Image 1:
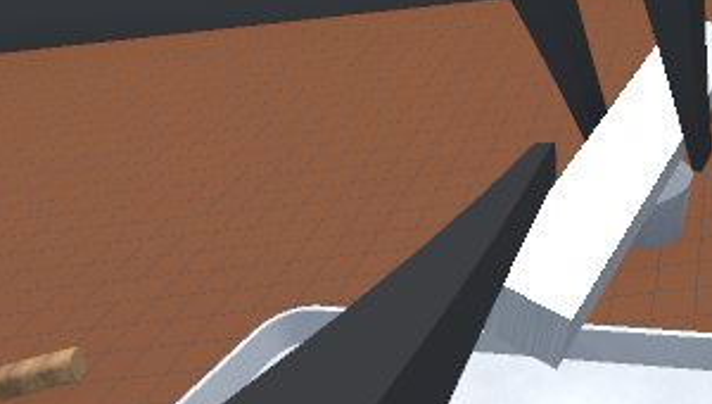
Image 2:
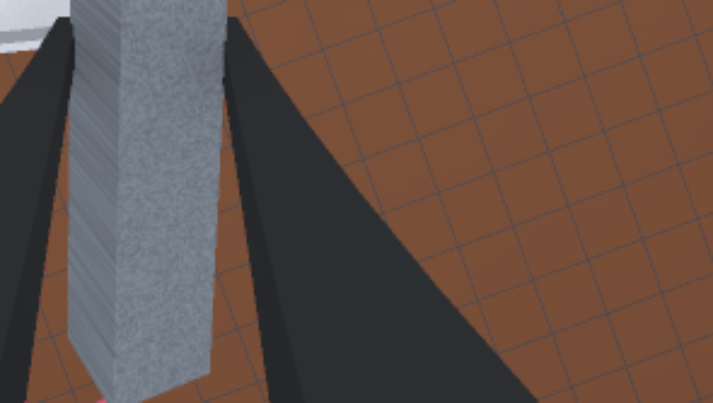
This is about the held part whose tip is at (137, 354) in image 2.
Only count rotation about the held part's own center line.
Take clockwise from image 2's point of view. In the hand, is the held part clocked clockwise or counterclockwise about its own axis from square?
counterclockwise
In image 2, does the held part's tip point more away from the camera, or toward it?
away
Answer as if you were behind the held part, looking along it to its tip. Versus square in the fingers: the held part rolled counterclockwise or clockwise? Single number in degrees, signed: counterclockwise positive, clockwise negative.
28
